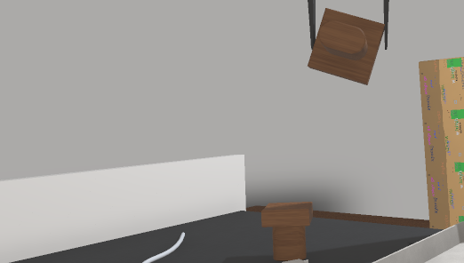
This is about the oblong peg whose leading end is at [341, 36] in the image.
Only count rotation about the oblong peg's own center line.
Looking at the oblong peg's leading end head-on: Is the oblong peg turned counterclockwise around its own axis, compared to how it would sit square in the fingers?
no
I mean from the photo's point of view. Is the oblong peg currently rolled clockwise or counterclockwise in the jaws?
clockwise
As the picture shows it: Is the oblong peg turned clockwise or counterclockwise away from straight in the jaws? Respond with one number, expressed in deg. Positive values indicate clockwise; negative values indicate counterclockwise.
+18
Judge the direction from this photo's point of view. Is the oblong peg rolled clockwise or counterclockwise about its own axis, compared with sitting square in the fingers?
clockwise
